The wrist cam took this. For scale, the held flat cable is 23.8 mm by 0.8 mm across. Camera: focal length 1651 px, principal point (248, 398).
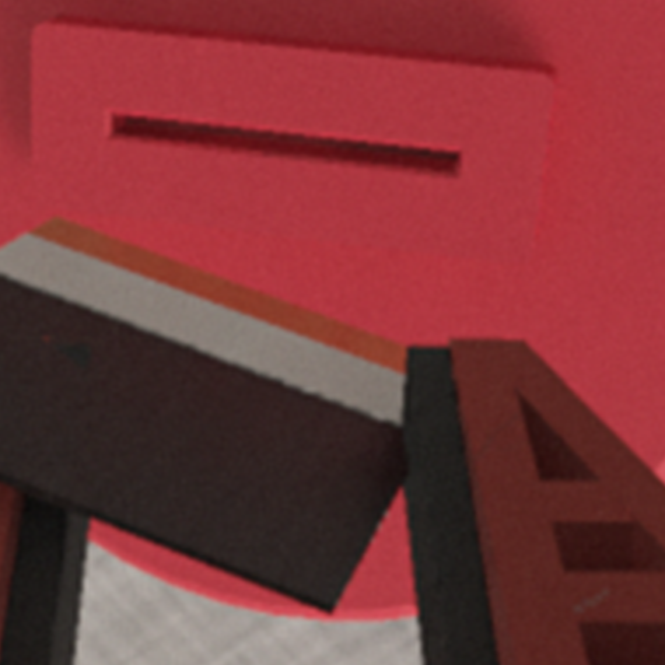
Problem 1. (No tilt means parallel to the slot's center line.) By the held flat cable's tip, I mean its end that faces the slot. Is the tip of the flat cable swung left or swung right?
It's swung right.
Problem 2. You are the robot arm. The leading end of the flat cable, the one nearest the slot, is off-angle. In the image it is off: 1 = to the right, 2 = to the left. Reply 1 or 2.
1
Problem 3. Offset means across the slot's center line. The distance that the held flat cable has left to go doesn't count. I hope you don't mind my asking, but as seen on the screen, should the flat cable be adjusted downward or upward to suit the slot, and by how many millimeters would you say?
Upward, 2.4 mm
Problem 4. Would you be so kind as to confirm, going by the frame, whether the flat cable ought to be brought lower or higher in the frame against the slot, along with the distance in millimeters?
Higher, 2.4 mm
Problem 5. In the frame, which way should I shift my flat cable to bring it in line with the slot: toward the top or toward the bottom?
top
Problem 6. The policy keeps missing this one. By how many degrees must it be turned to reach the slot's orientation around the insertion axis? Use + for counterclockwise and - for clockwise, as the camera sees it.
12°
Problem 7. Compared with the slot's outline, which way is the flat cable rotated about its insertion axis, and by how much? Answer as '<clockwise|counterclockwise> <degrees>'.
clockwise 12
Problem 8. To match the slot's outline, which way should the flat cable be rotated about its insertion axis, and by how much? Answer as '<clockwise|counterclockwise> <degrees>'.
counterclockwise 12
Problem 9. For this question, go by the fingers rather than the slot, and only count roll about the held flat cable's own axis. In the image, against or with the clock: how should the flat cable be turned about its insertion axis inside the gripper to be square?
against the clock
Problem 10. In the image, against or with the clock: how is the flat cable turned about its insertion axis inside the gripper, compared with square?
with the clock
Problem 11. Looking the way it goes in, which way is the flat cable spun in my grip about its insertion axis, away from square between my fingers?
Clockwise
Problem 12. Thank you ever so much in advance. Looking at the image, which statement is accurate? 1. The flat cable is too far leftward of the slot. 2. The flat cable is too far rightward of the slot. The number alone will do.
2
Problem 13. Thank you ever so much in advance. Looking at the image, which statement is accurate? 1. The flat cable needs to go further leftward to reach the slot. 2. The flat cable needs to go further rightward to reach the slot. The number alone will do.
1
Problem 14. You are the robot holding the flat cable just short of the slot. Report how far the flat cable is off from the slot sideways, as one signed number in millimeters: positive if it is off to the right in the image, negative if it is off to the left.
+4.5 mm
